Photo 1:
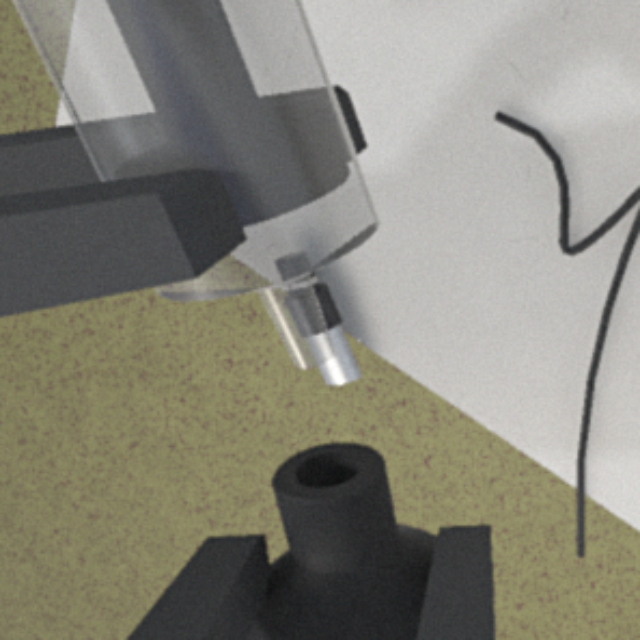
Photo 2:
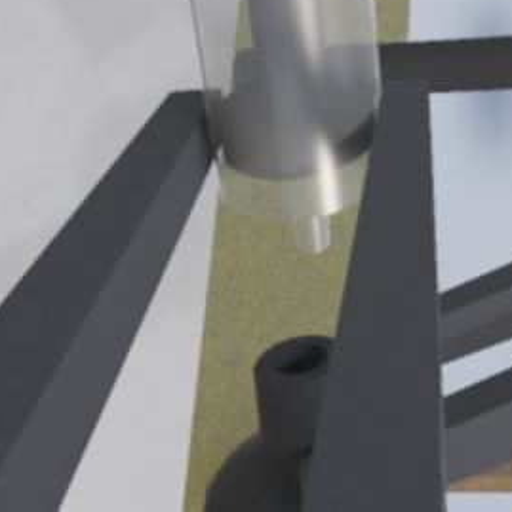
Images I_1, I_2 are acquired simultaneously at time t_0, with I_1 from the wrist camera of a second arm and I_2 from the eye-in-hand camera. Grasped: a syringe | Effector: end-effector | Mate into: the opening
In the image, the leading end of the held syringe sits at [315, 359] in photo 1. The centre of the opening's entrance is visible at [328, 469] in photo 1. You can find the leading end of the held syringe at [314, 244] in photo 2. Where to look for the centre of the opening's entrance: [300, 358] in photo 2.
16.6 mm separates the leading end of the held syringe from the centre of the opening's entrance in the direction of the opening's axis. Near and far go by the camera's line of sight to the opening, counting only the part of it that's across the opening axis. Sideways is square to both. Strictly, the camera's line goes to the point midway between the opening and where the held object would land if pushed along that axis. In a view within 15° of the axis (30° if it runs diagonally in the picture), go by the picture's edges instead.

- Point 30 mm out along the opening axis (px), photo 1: [274, 232]
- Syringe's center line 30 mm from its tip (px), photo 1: [197, 79]
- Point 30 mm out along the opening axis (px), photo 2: [283, 169]
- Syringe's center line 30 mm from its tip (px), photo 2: [291, 63]
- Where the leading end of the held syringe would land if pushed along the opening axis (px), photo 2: [322, 345]
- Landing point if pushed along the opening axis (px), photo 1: [343, 484]

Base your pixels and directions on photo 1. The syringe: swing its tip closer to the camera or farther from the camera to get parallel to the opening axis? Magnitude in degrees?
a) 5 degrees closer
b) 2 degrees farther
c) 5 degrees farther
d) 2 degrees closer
c

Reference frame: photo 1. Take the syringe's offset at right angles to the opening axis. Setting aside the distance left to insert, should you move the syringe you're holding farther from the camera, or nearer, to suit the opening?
Farther

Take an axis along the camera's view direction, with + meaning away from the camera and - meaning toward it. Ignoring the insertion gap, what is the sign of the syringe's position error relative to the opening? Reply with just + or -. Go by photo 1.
-

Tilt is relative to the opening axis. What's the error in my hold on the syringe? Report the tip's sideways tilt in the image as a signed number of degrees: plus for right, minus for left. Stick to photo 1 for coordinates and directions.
9°
